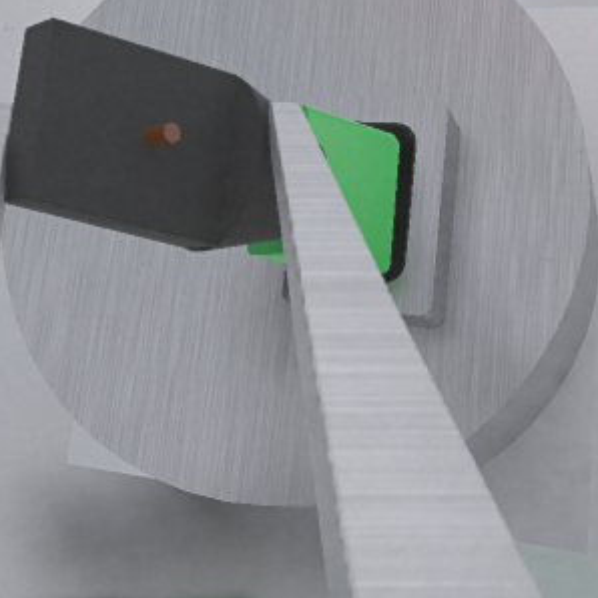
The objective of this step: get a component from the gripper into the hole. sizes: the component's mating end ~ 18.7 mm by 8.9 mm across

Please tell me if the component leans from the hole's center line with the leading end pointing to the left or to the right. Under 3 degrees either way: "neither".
Right
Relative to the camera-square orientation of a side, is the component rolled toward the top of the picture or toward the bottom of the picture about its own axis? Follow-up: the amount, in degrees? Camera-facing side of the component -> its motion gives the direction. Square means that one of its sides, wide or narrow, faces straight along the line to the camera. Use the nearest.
Up, 14.9 degrees
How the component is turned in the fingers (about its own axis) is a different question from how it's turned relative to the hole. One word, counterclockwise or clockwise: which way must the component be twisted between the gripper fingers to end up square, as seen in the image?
counterclockwise
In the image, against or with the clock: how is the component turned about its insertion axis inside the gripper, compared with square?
with the clock
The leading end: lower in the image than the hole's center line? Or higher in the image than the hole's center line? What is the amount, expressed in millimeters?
Lower, 2 mm
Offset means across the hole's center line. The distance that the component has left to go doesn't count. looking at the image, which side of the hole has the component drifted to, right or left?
right
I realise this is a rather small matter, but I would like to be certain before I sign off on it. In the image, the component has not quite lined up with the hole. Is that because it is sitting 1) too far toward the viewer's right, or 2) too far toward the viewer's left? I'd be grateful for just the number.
1
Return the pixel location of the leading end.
(370, 206)
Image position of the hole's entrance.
(364, 200)
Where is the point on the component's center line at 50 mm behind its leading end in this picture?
(46, 115)
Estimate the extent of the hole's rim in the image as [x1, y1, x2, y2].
[314, 124, 414, 281]
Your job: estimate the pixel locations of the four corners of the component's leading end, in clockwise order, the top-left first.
(353, 145), (399, 138), (389, 272), (341, 273)
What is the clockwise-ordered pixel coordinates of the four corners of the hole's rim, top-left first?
(331, 124), (414, 126), (400, 281), (314, 273)
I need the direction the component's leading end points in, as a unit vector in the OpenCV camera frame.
[0.81, 0.23, 0.53]
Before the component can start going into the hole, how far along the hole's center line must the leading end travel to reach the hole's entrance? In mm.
3 mm
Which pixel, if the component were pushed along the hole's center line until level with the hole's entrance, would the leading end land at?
(375, 212)
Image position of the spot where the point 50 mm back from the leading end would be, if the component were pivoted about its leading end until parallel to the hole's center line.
(256, 78)
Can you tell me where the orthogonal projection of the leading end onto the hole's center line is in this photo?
(359, 194)
